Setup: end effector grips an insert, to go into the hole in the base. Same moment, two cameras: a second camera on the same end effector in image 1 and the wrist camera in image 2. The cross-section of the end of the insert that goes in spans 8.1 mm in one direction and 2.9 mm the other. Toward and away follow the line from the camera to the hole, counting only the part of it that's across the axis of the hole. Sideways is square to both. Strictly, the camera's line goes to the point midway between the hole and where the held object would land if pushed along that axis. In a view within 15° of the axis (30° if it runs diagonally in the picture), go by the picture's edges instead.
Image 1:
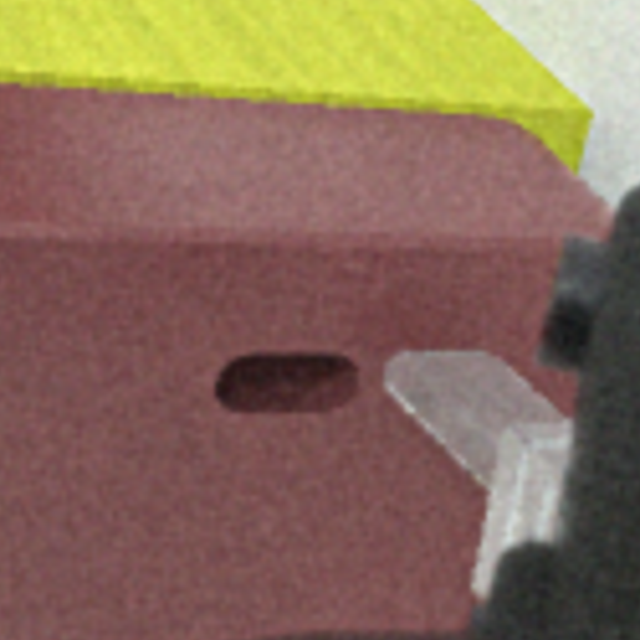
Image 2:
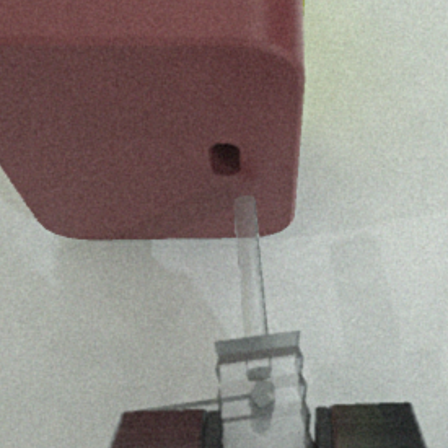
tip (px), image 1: (442, 372)
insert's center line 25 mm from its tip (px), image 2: (261, 401)
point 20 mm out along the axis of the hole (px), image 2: (217, 314)
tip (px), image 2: (244, 207)
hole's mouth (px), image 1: (288, 383)
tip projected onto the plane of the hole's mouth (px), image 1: (423, 348)
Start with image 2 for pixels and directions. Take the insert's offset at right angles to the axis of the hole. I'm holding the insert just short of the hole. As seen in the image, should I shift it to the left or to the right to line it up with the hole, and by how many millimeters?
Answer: To the left, 3 mm
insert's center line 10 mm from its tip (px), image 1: (514, 440)
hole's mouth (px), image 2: (225, 160)
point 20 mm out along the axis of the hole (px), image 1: (416, 566)
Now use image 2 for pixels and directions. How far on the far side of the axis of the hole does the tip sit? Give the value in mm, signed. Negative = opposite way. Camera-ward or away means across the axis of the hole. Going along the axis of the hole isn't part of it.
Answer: 8
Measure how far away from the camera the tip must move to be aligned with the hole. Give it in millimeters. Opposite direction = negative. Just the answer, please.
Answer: -8
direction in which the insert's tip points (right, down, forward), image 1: [-0.53, -0.45, 0.72]
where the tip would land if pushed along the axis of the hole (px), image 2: (245, 187)
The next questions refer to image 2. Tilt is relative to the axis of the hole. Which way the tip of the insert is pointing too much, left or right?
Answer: It points too much to the left.
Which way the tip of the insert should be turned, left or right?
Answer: It should be turned to the right.
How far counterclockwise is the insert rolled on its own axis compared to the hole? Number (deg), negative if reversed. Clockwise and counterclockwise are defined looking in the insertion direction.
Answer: -1
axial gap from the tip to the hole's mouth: 3 mm
